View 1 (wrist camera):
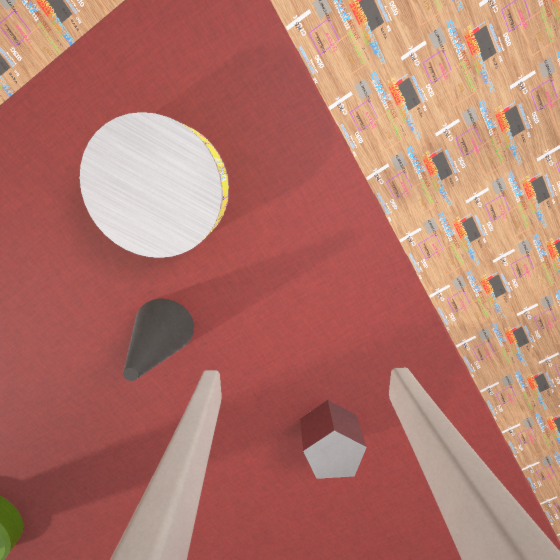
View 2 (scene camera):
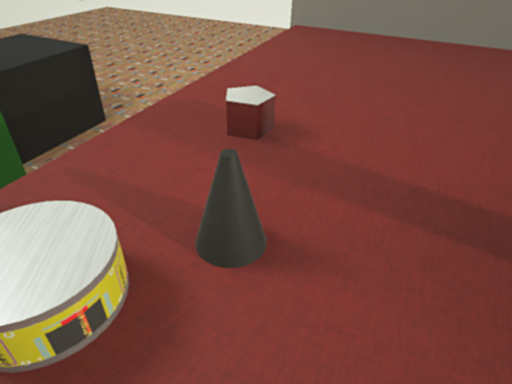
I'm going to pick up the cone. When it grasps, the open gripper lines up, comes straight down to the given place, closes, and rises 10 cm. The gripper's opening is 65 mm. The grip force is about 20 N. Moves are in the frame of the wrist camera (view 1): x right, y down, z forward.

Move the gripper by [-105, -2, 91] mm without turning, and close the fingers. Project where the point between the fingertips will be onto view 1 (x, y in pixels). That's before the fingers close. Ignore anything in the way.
[134, 337]

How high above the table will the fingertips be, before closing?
49 mm

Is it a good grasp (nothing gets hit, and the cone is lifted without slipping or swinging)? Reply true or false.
false

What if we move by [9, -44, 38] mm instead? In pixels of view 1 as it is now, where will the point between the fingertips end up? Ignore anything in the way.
[318, 271]

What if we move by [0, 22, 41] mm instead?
[299, 403]
